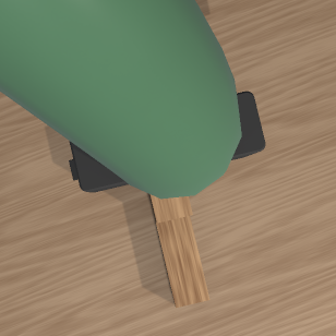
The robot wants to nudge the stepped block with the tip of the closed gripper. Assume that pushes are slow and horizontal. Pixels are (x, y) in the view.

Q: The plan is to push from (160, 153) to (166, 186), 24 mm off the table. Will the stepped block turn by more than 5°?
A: No.
